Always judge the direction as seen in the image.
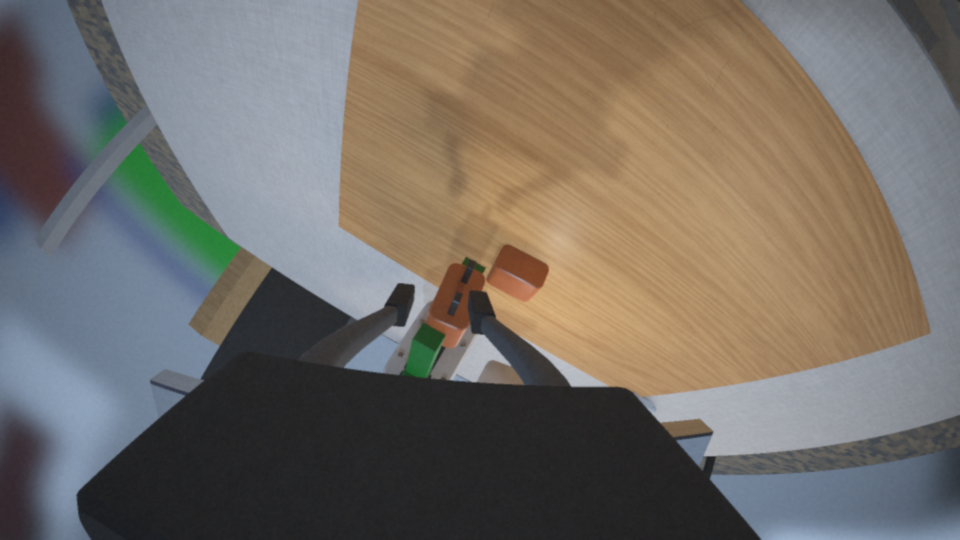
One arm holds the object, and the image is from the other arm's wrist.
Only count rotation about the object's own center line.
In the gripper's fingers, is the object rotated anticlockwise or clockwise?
anticlockwise
